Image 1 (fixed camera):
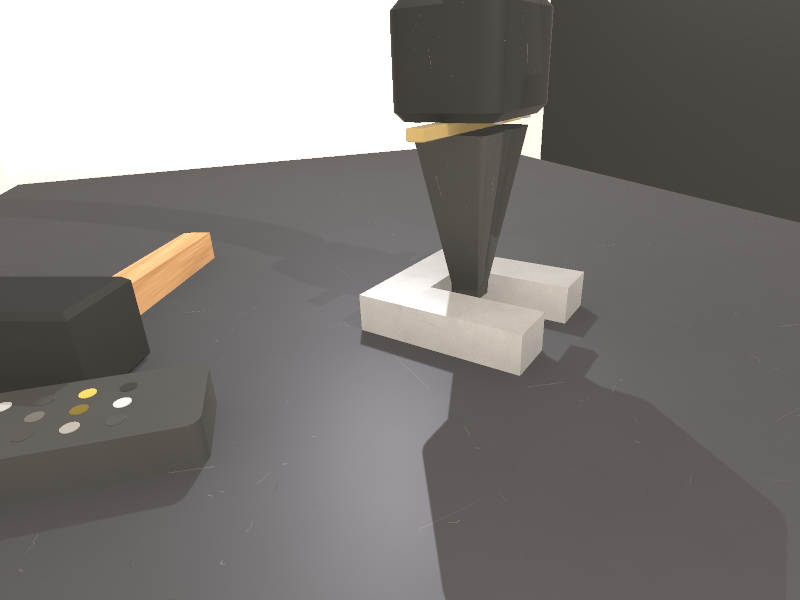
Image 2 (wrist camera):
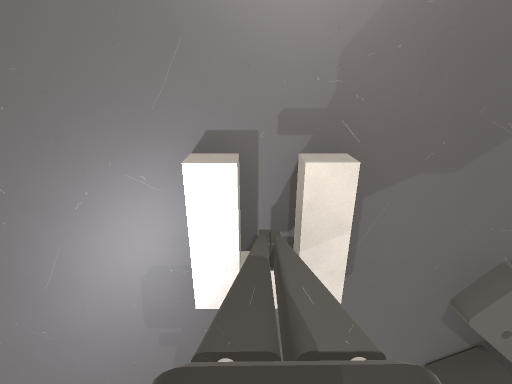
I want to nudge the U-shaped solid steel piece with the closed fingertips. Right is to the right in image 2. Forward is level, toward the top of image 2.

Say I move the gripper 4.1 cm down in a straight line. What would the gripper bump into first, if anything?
The table
